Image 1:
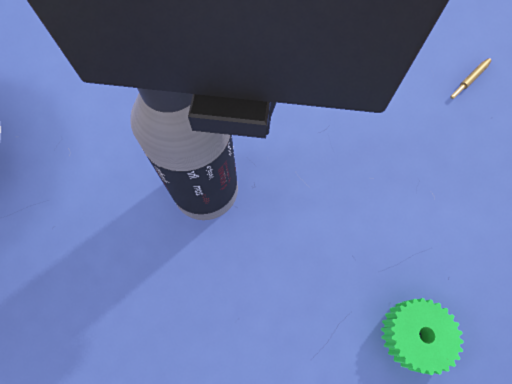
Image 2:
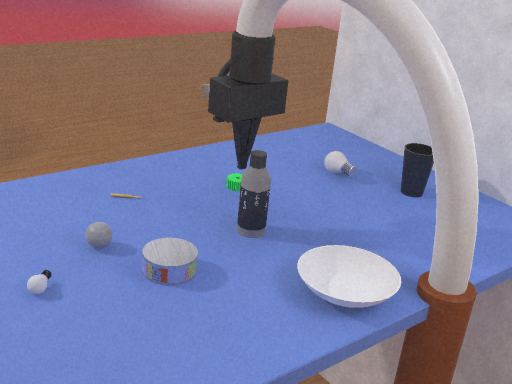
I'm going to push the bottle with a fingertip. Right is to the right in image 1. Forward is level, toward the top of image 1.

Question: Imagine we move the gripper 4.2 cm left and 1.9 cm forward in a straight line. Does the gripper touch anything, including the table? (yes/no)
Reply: yes
